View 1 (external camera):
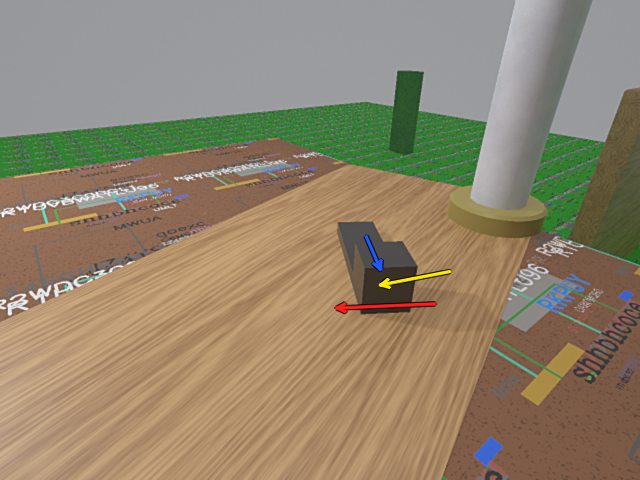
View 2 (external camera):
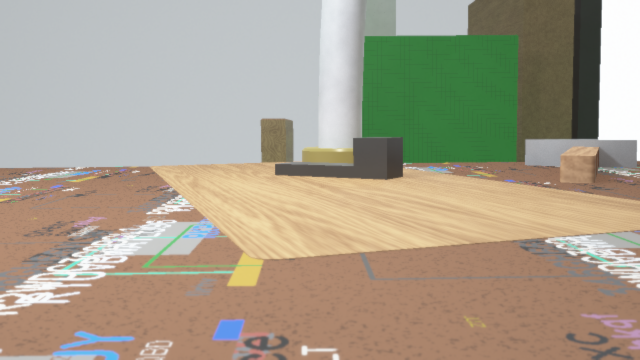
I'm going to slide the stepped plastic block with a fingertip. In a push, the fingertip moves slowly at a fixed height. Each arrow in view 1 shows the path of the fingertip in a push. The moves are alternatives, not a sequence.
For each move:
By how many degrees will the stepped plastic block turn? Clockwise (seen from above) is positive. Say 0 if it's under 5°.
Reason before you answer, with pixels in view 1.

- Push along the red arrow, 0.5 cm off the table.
Center of mass: (373, 263)
Path: (434, 303) to (337, 308)
Looking along the push, its line passes 4.0 cm left of the center of mass.
Pushing on the left turns it clockwise.
Answer: 46

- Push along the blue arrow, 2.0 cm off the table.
Center of mass: (373, 263)
Path: (366, 236) to (380, 269)
The line of the push goes through the center of mass.
That leaves almost no lever to turn it.
Answer: 0
